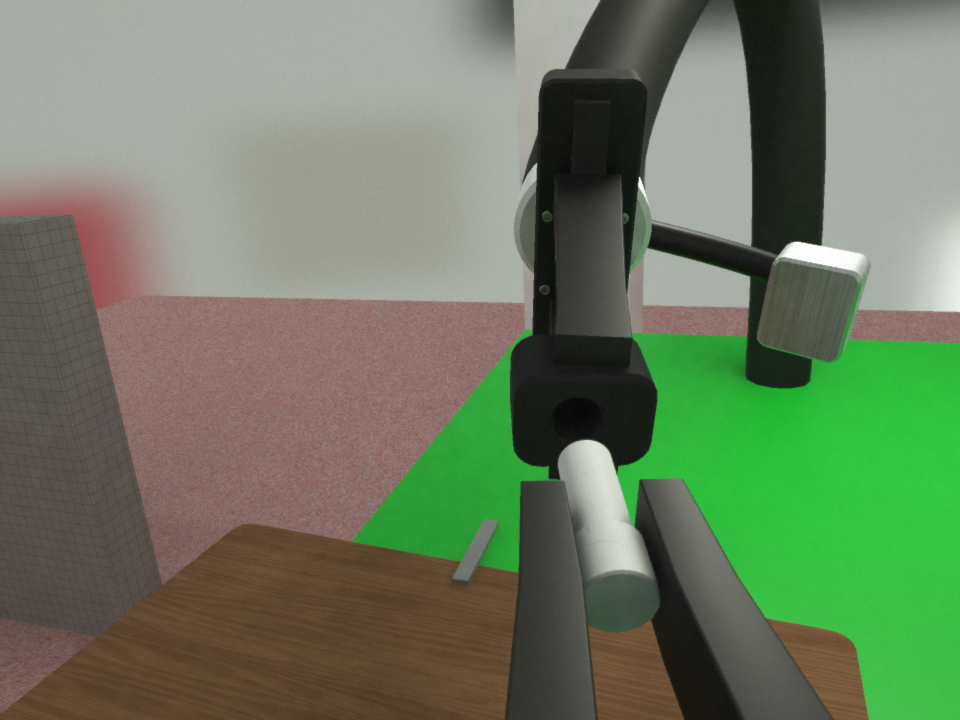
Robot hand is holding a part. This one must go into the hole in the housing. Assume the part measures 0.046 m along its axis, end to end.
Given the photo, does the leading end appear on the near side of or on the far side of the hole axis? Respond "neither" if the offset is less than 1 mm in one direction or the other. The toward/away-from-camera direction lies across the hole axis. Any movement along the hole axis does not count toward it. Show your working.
Leading end at [584, 462], hole at [577, 421]
Gap along the axis ≈ 23.7 mm
Pushed straight in, it lands at [573, 407]
Its miss has a component of 14.9 px to the near side
Scale that way ≈ 2.93 px/mm
Offset = 14.9 / 2.93 = 5.1 mm
Final answer: Near side

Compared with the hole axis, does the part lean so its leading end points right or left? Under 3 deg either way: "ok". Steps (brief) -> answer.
Leading end at [584, 462]
30 mm back along its center line: [605, 545]
If it were straight, that would be at [603, 554]
The difference has a component of 3.2 px right
At about 4.86 px/mm, that's 3.2 / 4.86 = 0.7 mm
Its back end leans asin(0.7 / 30) = 1° that way, so its leading end points left
Final answer: ok

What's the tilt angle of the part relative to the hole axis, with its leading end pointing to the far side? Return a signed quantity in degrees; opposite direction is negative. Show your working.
Leading end at [584, 462]
30 mm back along its center line: [605, 545]
If it were straight, that would be at [603, 554]
The difference has a component of 8.0 px to the near side
At about 3.43 px/mm, that's 8.0 / 3.43 = 2.3 mm
Its back end leans asin(2.3 / 30) = 4° that way, so its leading end points to the far side
Final answer: +4
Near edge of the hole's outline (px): [573, 401]
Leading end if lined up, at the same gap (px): [589, 477]
